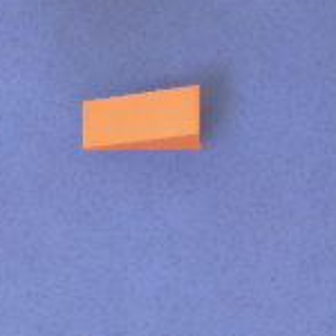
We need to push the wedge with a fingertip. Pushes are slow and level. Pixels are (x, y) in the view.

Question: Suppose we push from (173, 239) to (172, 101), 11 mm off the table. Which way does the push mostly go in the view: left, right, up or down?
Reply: up

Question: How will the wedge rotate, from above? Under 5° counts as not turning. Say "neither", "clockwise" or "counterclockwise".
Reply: counterclockwise
